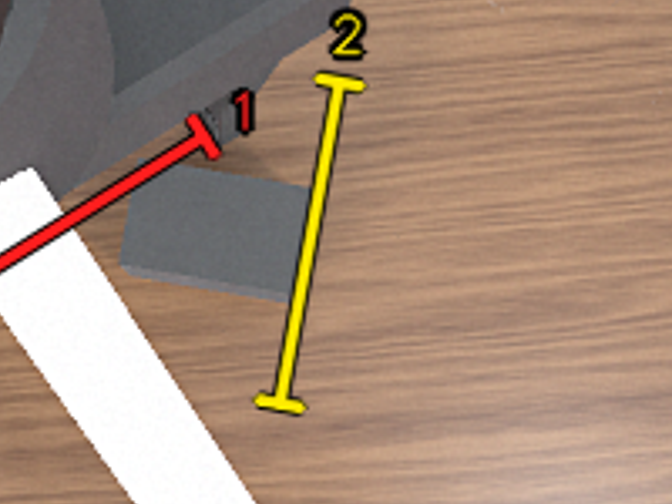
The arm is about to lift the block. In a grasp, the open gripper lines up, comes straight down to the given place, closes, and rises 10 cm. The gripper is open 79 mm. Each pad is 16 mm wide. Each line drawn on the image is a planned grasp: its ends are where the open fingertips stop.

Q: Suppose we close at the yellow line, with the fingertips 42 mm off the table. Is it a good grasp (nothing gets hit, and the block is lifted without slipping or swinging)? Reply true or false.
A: false
